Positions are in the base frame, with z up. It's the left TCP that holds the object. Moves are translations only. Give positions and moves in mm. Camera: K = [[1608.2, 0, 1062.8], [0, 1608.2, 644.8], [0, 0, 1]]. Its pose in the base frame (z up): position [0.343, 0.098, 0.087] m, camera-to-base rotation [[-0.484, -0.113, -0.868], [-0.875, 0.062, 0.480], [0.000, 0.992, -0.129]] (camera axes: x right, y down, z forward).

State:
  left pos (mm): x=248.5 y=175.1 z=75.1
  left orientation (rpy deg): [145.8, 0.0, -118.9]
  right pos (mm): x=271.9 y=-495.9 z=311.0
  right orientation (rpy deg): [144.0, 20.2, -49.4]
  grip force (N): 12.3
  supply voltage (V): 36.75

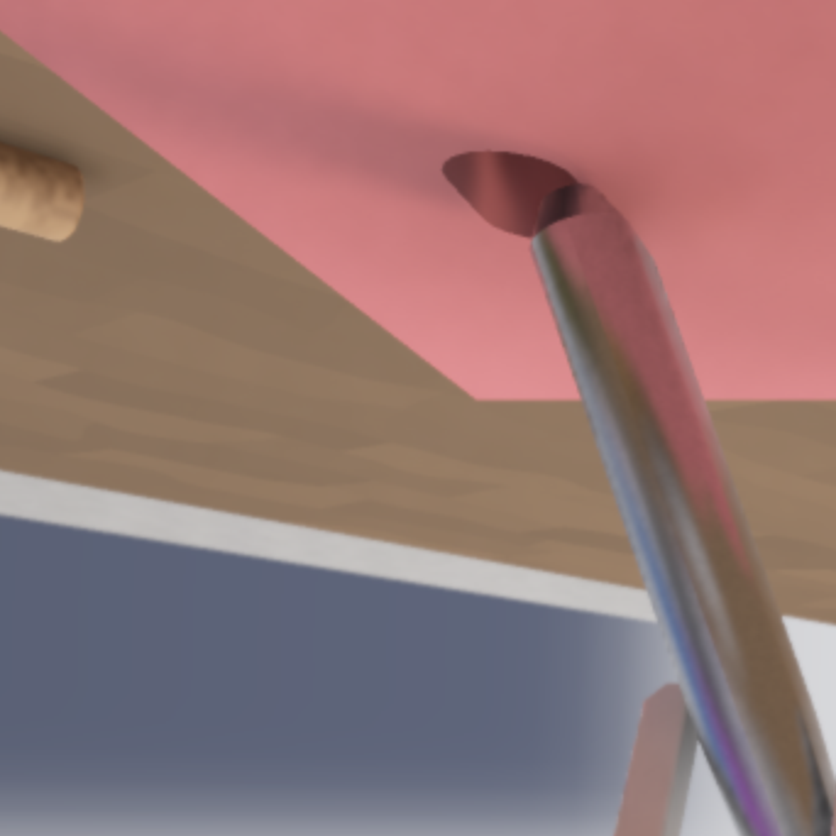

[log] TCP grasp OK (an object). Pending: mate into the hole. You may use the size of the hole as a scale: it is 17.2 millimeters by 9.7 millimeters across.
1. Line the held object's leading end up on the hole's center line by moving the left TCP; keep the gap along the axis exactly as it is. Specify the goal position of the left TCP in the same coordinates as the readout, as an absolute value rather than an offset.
x=250.6 y=178.5 z=75.1
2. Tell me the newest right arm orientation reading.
[144.0, 20.2, -49.4]
